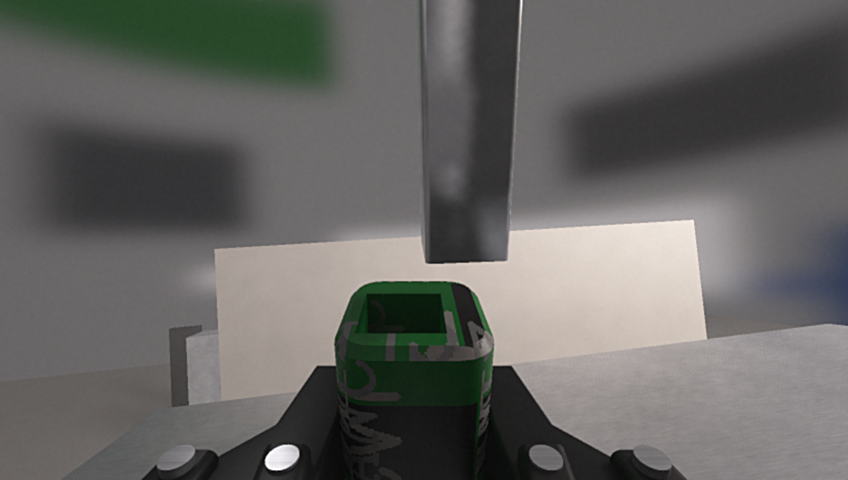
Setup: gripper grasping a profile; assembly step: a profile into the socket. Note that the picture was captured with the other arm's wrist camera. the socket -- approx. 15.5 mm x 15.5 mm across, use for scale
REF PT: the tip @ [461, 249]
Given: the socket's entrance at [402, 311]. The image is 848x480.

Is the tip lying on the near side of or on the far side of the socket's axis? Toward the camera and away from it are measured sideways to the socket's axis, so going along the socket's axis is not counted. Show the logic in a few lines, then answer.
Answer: Tip at [461, 249], socket at [402, 311]
Gap along the axis ≈ 9.9 mm
Pushed straight in, it lands at [459, 295]
Its miss has a component of 17.5 px to the far side
Scale that way ≈ 2.32 px/mm
Offset = 17.5 / 2.32 = 7.5 mm
=> Far side
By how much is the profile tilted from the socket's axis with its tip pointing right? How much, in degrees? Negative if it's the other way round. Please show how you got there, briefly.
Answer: Tip at [461, 249]
30 mm back along its center line: [462, 83]
If it were straight, that would be at [468, 83]
The difference has a component of 5.3 px left
At about 5.87 px/mm, that's 5.3 / 5.87 = 0.9 mm
Its tail end leans asin(0.9 / 30) = 2° that way, so its tip points right
=> +2
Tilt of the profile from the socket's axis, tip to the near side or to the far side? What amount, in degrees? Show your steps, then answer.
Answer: Tip at [461, 249]
30 mm back along its center line: [462, 83]
If it were straight, that would be at [468, 83]
The difference has a component of 0.0 px to the near side
At about 0.95 px/mm, that's 0.0 / 0.95 = 0.0 mm
Its tail end leans asin(0.0 / 30) = 0° that way
=> 0°
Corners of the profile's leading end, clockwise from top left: [421, 240], [489, 237], [509, 261], [425, 264]
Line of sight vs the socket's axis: 62°
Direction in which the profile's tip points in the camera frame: [0.03, 0.95, 0.31]
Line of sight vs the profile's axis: 72°
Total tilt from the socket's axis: 2°
